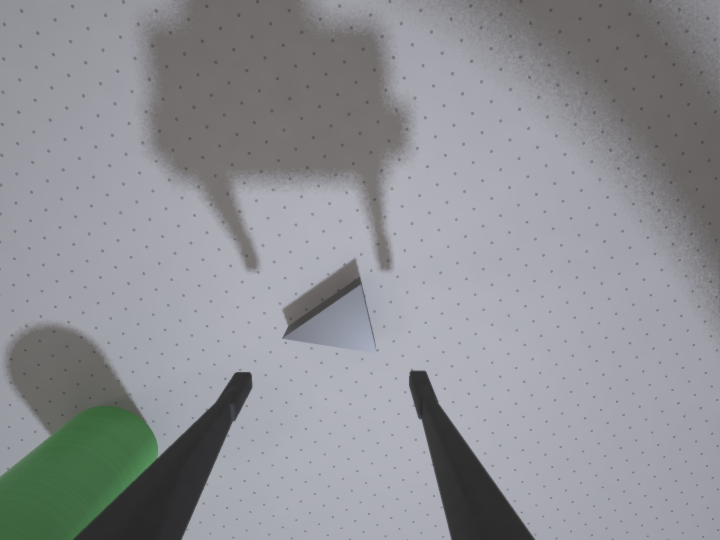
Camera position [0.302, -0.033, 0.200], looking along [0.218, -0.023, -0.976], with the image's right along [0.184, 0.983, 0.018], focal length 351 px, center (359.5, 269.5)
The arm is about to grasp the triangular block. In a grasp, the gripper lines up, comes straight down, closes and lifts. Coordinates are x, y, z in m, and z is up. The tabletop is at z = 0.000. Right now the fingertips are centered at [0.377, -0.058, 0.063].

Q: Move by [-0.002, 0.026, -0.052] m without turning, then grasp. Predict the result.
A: A finger hits the triangular block on the way in.

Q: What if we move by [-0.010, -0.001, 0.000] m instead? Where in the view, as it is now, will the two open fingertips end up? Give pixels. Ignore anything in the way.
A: [243, 360] and [402, 358]

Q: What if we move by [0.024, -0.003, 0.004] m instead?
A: [256, 435] and [411, 433]
